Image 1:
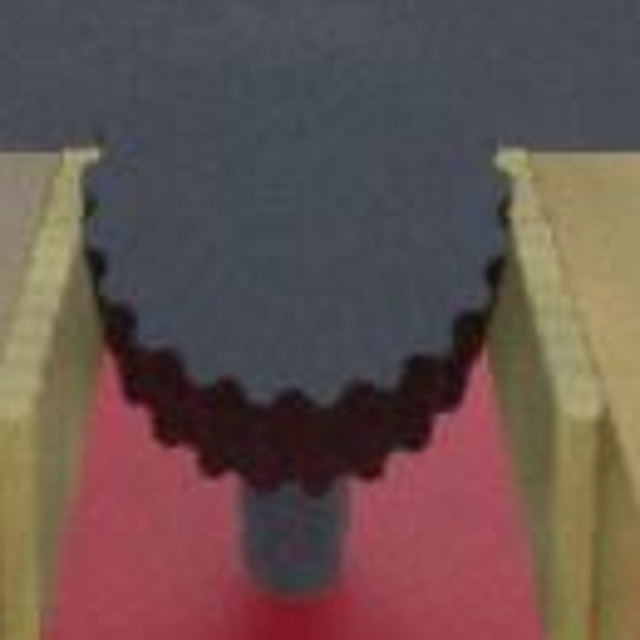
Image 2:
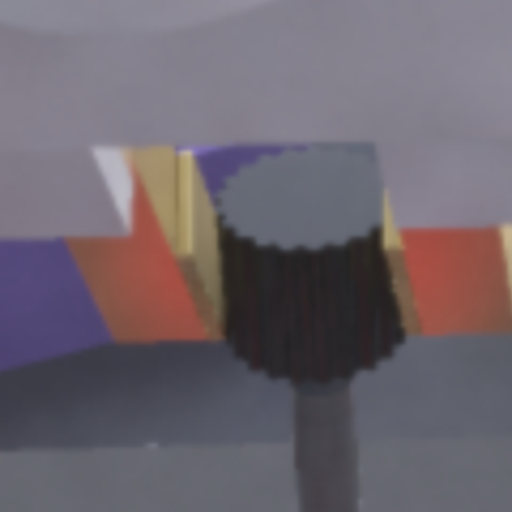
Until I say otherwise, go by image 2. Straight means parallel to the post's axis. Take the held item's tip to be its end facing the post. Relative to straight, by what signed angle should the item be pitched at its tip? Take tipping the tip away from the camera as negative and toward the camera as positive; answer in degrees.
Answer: +5°

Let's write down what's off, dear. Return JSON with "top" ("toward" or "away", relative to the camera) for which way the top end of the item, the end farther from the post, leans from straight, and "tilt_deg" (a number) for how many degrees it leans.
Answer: {"top": "toward", "tilt_deg": 5}
